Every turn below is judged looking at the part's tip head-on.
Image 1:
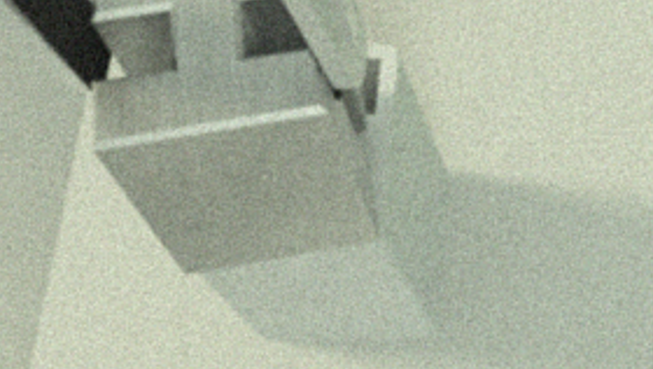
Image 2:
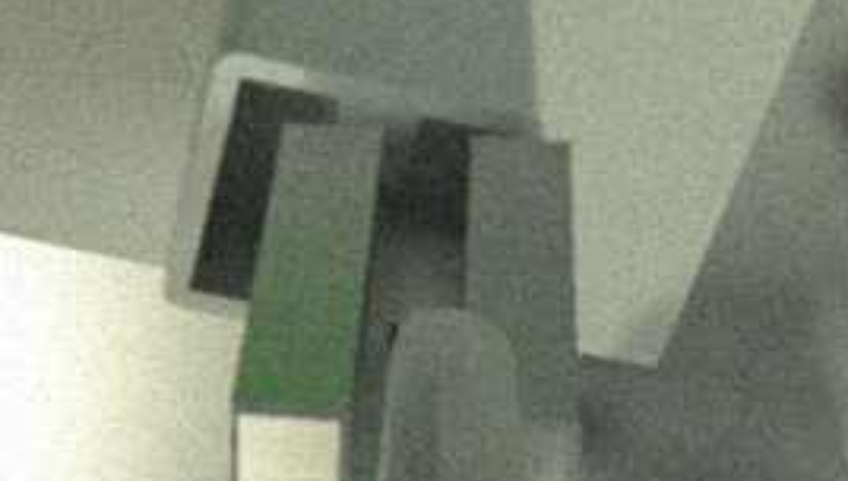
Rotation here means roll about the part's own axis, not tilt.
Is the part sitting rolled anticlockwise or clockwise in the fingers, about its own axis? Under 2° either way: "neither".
clockwise
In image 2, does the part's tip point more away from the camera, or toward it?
away
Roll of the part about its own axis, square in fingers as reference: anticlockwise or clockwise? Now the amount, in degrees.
clockwise, 12°
